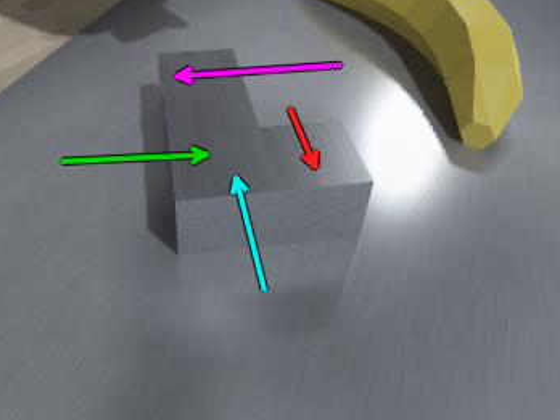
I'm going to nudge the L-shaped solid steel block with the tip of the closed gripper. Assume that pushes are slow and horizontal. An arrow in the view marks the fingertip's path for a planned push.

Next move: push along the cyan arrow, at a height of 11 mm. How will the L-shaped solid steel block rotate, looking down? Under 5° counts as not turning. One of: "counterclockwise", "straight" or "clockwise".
straight
